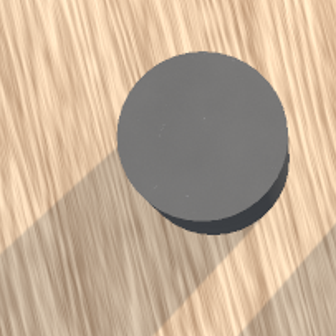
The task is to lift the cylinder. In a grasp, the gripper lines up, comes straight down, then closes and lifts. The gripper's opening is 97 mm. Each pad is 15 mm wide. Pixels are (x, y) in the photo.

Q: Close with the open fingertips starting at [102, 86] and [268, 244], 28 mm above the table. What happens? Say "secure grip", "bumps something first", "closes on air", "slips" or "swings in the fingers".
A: secure grip
